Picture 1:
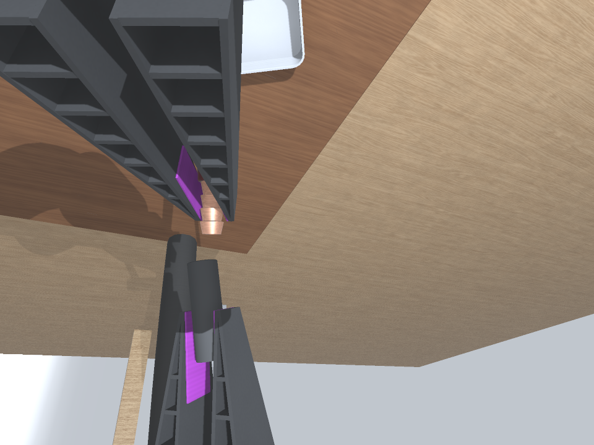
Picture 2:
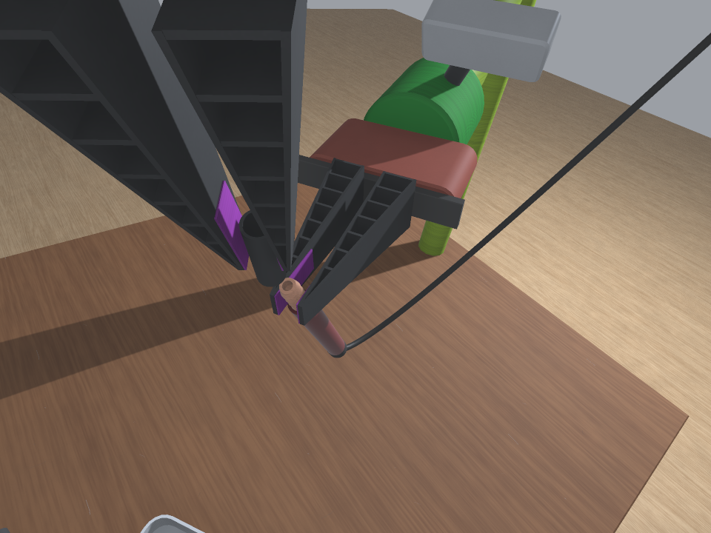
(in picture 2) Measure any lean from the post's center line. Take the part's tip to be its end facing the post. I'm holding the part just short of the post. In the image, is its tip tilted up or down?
Down

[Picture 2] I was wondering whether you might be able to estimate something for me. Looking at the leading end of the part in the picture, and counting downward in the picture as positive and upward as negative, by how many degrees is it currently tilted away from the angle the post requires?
+3°

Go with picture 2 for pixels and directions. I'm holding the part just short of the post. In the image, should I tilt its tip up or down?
Up

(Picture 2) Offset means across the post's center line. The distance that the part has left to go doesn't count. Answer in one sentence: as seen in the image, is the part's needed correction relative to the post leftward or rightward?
Its needed correction is rightward.

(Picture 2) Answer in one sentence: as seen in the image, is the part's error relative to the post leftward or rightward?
Its error is leftward.

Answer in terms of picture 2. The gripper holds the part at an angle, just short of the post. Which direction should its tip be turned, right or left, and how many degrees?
Right, 11 degrees

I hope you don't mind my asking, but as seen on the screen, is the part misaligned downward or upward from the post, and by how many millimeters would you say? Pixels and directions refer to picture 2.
Upward, 1.2 mm

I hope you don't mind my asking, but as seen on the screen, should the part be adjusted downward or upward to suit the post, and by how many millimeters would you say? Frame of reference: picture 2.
Downward, 1.2 mm
